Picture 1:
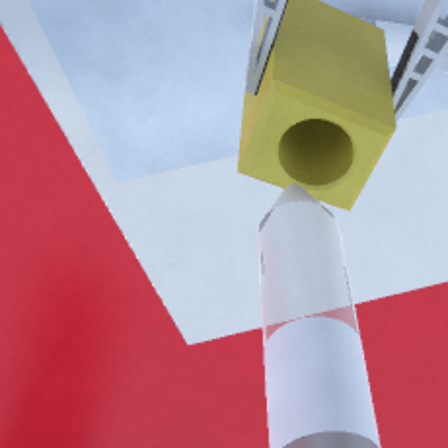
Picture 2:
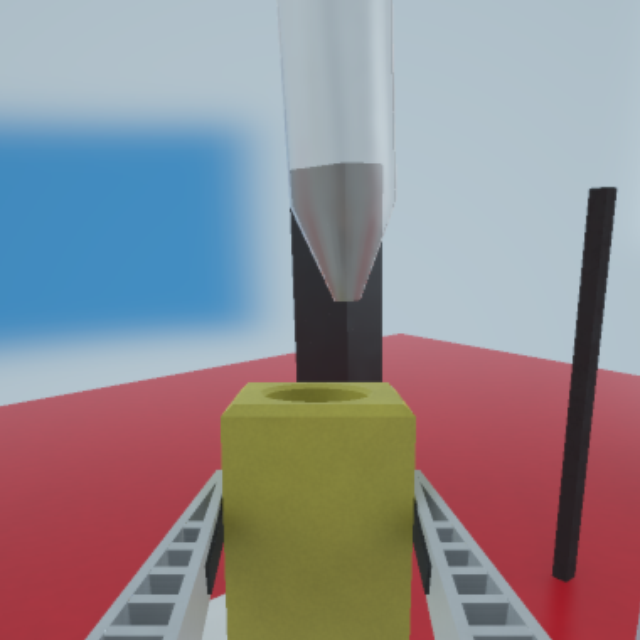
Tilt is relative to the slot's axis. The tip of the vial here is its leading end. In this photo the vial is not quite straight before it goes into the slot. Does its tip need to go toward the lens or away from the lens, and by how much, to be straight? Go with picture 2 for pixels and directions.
Toward the lens, 5°

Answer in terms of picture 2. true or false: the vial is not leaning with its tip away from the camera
false

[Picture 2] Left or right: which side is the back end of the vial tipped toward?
Left

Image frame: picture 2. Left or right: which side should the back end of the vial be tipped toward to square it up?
Right

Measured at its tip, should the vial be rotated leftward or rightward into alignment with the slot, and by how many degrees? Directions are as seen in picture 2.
Leftward, 3°

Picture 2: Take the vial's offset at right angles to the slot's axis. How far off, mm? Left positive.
-6.6 mm

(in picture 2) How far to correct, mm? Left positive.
6.6 mm
